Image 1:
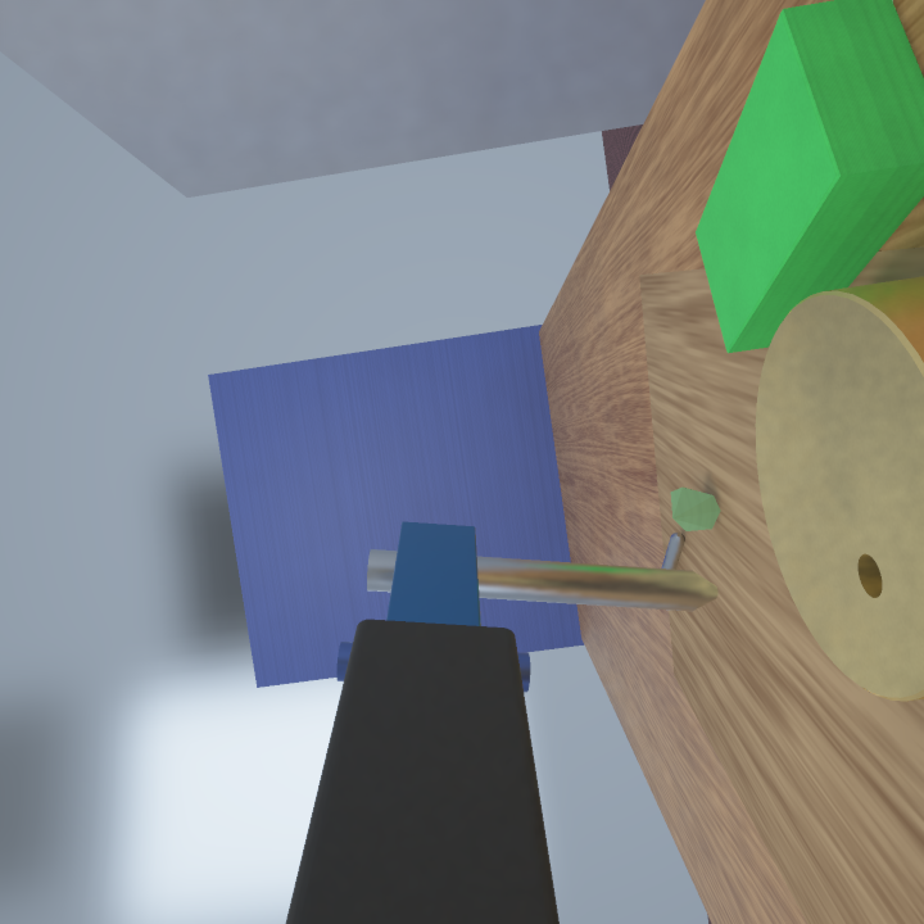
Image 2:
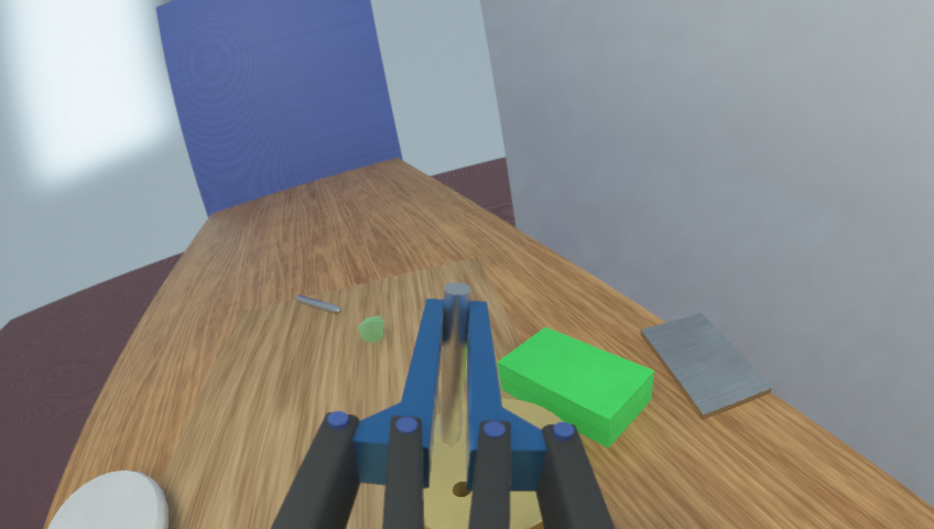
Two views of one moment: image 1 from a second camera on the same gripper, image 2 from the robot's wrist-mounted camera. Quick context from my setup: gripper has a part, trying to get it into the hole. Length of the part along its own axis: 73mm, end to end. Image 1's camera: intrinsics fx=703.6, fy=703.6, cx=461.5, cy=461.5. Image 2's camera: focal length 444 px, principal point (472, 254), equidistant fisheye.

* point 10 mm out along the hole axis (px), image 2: (458, 476)
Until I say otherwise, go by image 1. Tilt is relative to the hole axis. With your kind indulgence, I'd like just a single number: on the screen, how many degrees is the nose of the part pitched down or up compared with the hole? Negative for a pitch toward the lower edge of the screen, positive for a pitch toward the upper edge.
-11°
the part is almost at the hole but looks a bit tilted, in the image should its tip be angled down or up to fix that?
its tip should be angled up.
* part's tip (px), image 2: (450, 444)
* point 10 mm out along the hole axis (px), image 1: (821, 582)
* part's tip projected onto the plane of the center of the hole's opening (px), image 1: (869, 571)
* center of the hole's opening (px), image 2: (462, 489)
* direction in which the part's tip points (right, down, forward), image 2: [-0.06, 0.92, 0.40]
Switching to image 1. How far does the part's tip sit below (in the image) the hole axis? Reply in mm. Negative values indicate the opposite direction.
-0.8
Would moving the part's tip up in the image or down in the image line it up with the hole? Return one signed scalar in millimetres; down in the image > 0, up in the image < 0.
0.8
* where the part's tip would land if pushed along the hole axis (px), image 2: (464, 488)
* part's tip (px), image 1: (715, 592)
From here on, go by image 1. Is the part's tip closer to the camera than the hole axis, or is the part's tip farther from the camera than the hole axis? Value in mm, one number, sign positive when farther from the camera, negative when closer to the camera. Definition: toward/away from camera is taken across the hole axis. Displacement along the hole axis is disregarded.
-0.4
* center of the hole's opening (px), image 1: (869, 575)
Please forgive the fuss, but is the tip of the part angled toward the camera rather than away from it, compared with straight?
No
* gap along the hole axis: 32.1 mm
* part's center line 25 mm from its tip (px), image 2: (452, 400)
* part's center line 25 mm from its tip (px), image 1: (597, 584)
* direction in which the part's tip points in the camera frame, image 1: [1.00, 0.07, 0.04]
